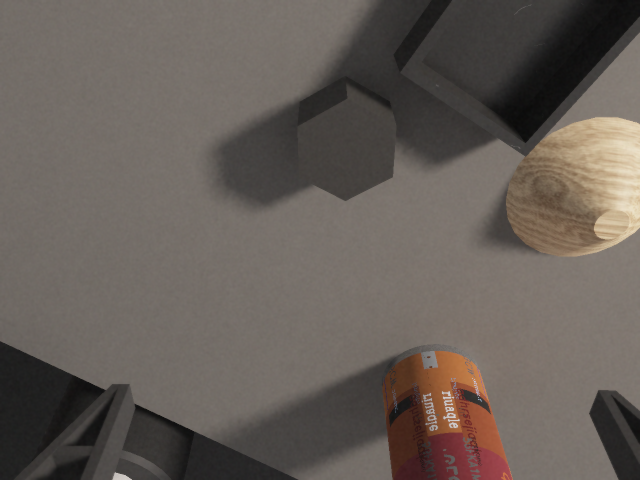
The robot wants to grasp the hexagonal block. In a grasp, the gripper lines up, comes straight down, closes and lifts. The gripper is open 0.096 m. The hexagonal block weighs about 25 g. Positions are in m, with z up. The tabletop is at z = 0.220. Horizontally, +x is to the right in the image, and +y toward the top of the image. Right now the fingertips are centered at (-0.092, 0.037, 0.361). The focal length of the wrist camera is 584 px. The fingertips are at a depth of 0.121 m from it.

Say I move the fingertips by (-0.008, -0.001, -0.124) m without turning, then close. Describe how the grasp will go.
It's held firmly, and lifts cleanly.

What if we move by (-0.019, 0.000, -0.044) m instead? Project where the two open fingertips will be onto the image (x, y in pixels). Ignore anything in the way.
(108, 270) and (461, 274)

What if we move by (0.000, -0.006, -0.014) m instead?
(153, 368) and (563, 373)

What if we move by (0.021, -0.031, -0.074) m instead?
(267, 291) and (547, 294)
